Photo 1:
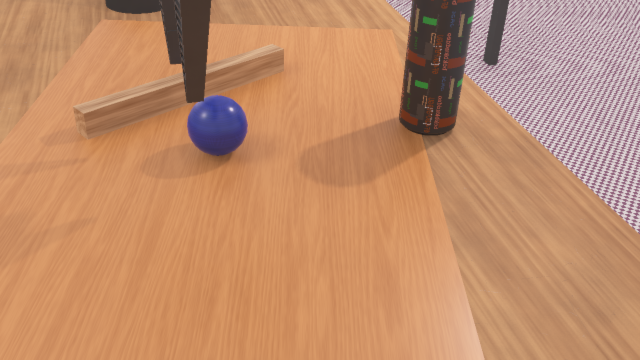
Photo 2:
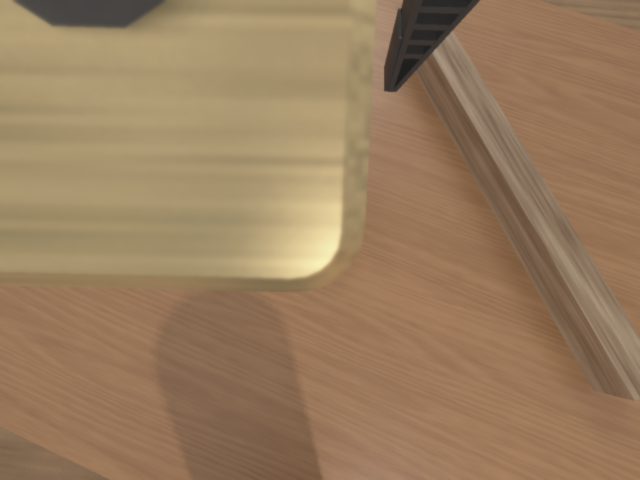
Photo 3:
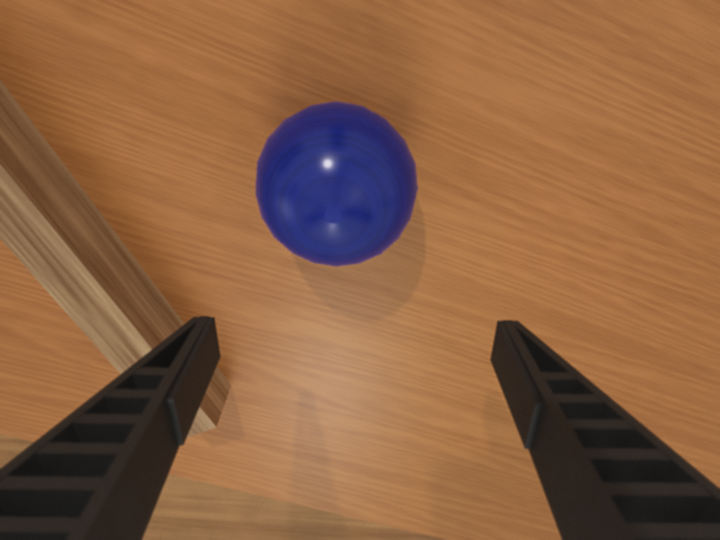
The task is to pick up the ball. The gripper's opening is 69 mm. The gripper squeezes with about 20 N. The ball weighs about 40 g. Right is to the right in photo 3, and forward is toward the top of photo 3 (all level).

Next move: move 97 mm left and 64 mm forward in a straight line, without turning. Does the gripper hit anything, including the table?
No.
